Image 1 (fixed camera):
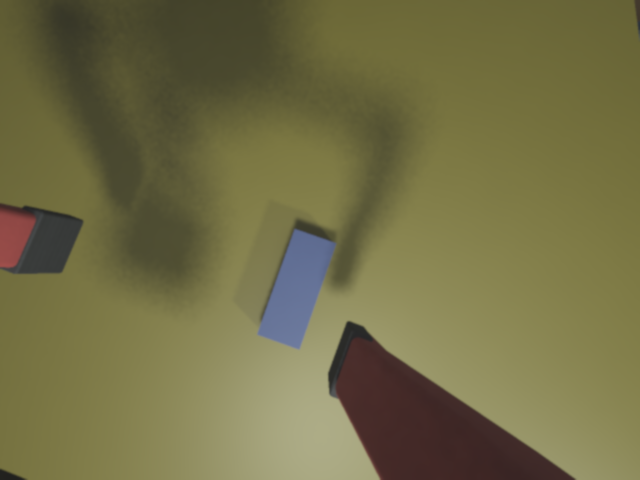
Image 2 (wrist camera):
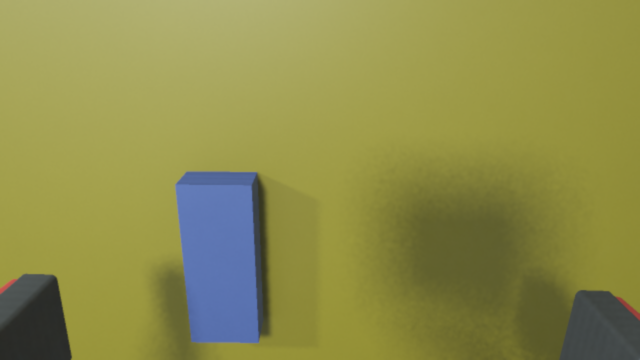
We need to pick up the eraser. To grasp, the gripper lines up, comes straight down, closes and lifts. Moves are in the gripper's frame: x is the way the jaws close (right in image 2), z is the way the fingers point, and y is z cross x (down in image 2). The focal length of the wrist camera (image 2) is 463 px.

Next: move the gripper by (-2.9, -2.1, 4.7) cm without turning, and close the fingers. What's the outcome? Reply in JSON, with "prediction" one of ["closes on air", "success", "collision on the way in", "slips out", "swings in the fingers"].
{"prediction": "success"}

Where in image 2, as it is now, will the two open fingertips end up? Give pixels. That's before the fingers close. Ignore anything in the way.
(38, 152) and (395, 162)

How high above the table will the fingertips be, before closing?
0.4 cm
